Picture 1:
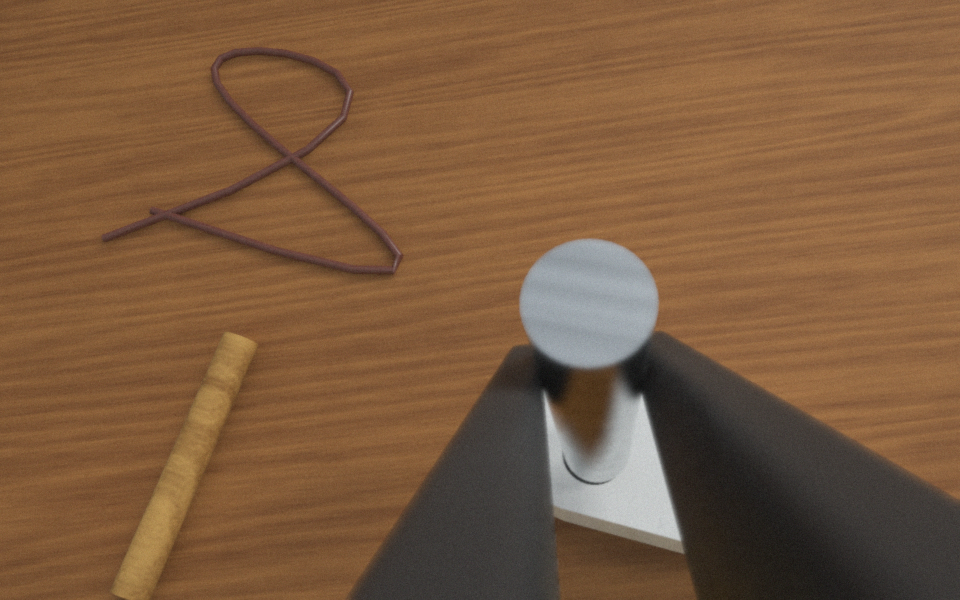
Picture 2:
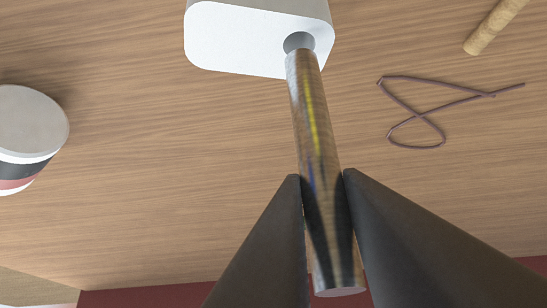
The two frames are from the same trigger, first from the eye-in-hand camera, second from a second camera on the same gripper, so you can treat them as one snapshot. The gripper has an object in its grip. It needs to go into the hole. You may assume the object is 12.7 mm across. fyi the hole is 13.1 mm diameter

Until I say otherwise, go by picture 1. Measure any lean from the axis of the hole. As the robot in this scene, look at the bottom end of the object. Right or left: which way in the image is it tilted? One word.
right
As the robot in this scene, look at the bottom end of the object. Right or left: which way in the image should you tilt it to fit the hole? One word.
left
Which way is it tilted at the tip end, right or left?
right
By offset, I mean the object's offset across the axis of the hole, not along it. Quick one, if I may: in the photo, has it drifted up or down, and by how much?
Down, 0.9 mm
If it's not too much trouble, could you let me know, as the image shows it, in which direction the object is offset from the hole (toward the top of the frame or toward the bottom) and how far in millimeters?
Toward the bottom of the frame, 0.9 mm
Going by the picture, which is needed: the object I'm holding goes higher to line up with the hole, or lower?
higher
